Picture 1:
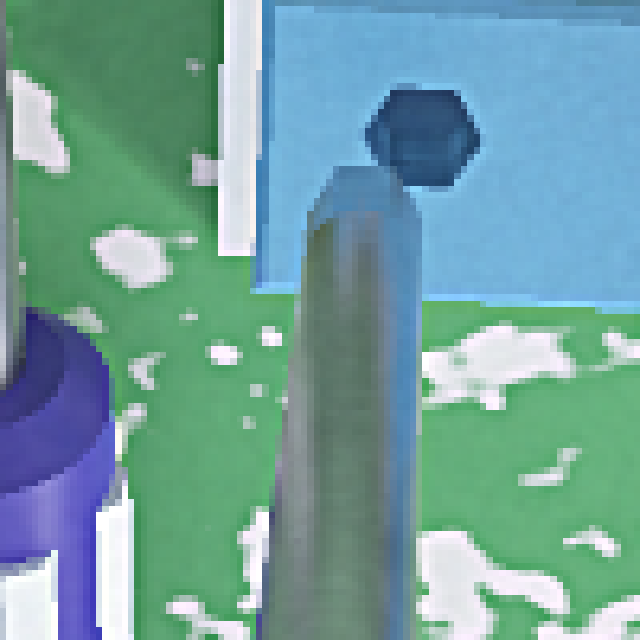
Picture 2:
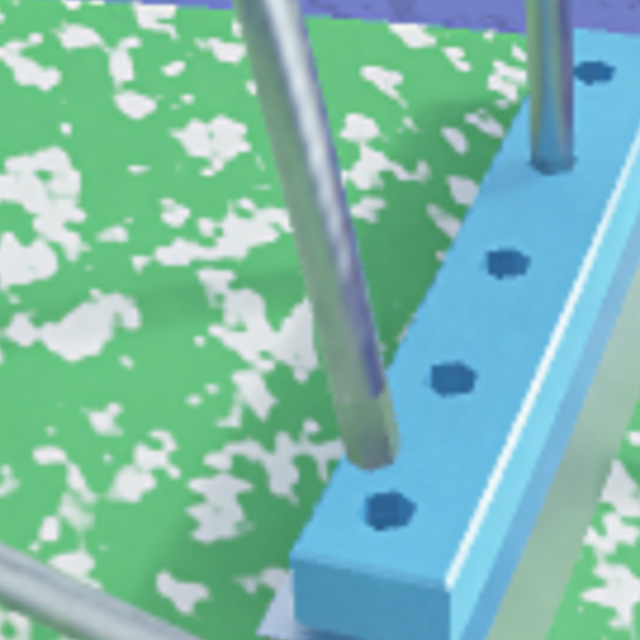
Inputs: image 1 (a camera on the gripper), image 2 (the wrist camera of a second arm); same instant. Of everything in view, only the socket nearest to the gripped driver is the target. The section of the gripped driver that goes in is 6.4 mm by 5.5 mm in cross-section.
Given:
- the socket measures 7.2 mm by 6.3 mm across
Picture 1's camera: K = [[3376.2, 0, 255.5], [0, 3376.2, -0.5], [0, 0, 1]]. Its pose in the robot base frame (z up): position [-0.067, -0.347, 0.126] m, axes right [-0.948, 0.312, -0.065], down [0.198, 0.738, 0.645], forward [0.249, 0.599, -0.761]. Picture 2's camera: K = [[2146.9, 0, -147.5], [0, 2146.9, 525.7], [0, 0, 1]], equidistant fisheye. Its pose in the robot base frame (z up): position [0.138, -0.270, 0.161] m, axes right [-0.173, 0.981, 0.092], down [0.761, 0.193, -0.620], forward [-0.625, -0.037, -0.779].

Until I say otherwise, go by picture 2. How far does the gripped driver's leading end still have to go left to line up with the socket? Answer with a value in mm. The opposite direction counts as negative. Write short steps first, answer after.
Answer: Leading end at (375, 456), socket at (386, 510)
Gap along the axis ≈ 11.0 mm
Pushed straight in, it lands at (379, 528)
Its miss has a component of 8.3 px left
Scale that way ≈ 8.65 px/mm
Offset = 8.3 / 8.65 = 1.0 mm
=> -1.0
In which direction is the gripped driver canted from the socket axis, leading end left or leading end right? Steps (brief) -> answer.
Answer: Leading end at (375, 456)
50 mm back along its center line: (282, 63)
If it were straight, that would be at (343, 67)
The difference has a component of 61.4 px left
At about 10.22 px/mm, that's 61.4 / 10.22 = 6.0 mm
Its tail end leans asin(6.0 / 50) = 7° that way, so its leading end points right
=> Right
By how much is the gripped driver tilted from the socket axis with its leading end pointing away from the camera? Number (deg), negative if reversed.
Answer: -3
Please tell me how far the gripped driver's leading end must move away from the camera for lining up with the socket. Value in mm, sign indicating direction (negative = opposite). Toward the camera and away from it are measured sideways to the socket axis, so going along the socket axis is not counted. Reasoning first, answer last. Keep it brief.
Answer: Picture 2: leading end at (375, 456), socket at (386, 510)
Picture 1: leading end at (365, 213), socket at (422, 137)
Let g be the gap along the axis, d the offset away from picture 2's camera, and s the offset to the right in picture 2
s ≈ -1.0 mm
In picture 2 it looks 6.1 mm out along the axis: 0.73 g + 0.68 d = 6.1
In picture 1 it looks -3.1 mm across the axis (right is positive): 0.94 d + 0.34 s = -3.1
Solving: g = 11.1 mm, d = -2.9 mm
=> 2.9
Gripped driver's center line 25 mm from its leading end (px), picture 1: (355, 361)
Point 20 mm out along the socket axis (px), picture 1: (418, 283)
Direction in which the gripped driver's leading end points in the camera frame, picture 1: [0.05, -0.22, 0.97]
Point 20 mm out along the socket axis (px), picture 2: (378, 375)
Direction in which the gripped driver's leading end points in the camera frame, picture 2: [0.32, 0.75, 0.58]
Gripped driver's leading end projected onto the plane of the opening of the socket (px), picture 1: (370, 137)
